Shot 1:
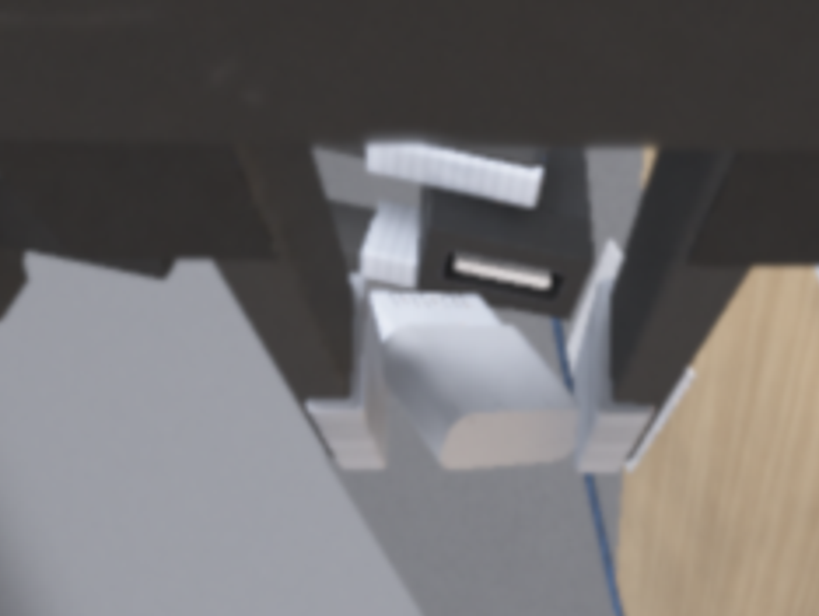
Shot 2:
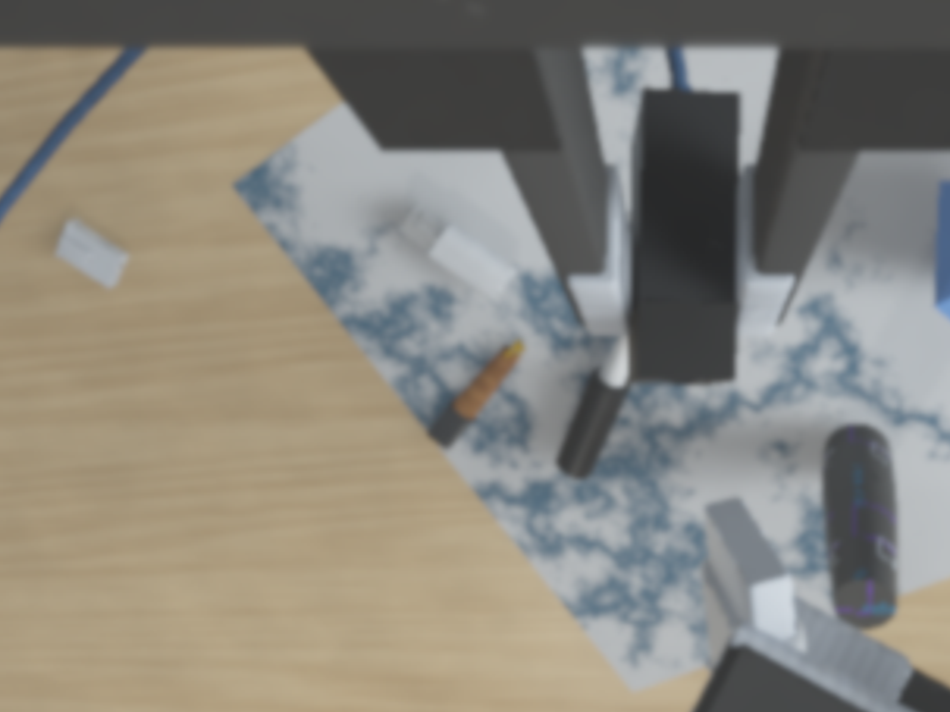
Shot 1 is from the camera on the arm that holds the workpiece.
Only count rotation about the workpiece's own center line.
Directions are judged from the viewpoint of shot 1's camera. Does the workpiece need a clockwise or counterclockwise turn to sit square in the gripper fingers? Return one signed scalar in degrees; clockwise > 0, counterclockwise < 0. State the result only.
-21
